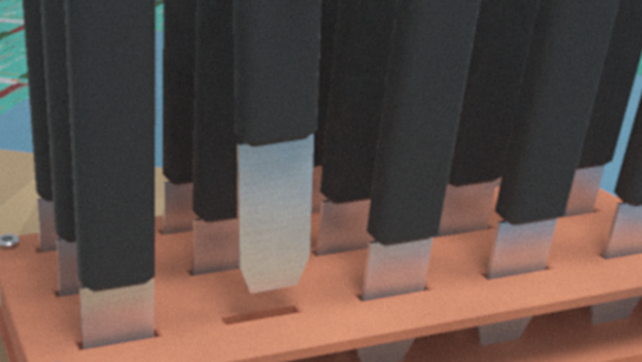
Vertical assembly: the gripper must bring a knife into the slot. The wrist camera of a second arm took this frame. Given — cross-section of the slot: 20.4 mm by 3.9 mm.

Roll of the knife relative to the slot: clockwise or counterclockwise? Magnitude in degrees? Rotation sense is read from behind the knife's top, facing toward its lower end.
Clockwise, 3°
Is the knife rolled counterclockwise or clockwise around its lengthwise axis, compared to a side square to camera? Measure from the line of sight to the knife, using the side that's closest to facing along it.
Counterclockwise
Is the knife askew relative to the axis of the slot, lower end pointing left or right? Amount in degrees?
Right, 3°
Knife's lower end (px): (273, 288)
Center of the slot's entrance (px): (260, 313)
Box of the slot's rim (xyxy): [220, 303, 300, 323]
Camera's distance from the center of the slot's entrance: 23.1 cm
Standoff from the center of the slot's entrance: 8.2 mm
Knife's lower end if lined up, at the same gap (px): (262, 285)
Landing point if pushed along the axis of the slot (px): (271, 316)
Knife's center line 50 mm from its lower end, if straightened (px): (288, 93)
